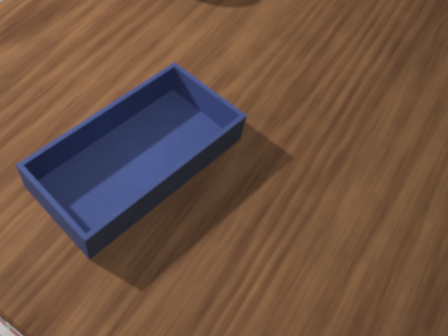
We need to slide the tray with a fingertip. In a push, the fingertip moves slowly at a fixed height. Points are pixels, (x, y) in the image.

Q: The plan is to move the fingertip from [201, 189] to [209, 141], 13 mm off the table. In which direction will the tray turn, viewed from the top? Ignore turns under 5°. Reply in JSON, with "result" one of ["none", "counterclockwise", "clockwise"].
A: {"result": "counterclockwise"}
